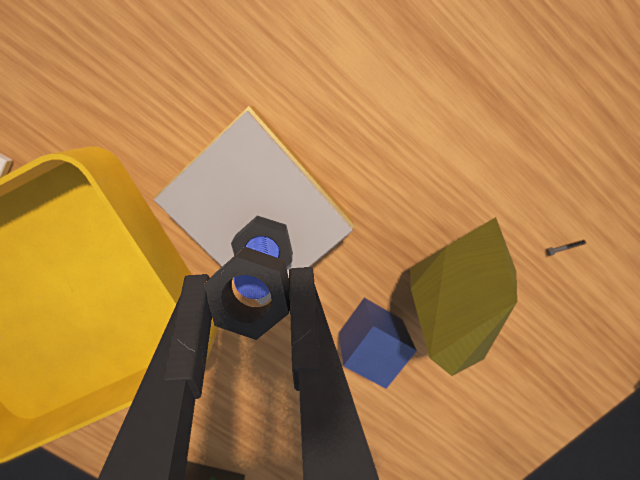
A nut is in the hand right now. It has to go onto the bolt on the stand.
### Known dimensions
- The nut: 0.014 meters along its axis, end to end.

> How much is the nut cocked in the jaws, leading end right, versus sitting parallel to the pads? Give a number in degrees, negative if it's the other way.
6
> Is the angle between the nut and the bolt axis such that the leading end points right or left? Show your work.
Leading end at [254, 285]
10 mm back along its center line: [248, 295]
If it were straight, that would be at [251, 297]
The difference has a component of 3.3 px left
At about 2.99 px/mm, that's 3.3 / 2.99 = 1.1 mm
Its rear end leans asin(1.1 / 10) = 6° that way, so its leading end points right
So: Right
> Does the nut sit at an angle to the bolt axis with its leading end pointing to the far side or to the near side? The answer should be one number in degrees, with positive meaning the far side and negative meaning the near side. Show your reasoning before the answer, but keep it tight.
Leading end at [254, 285]
10 mm back along its center line: [248, 295]
If it were straight, that would be at [251, 297]
The difference has a component of 1.4 px to the near side
At about 2.7 px/mm, that's 1.4 / 2.7 = 0.5 mm
Its rear end leans asin(0.5 / 10) = 3° that way, so its leading end points to the far side
So: 3
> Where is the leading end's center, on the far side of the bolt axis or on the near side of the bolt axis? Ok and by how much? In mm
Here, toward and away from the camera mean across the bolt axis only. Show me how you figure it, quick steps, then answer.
Leading end at [254, 285], bolt at [253, 281]
Gap along the axis ≈ 11.1 mm
Pushed straight on, it lands at [257, 273]
Its miss has a component of 8.7 px to the near side
Scale that way ≈ 2.38 px/mm
Offset = 8.7 / 2.38 = 3.7 mm
So: 3.7 mm to the near side
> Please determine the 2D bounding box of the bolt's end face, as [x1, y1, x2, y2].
[235, 264, 272, 298]
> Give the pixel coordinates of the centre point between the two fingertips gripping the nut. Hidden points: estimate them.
[251, 282]
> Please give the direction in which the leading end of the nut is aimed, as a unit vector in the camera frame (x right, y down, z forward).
[0.06, -0.23, 0.97]
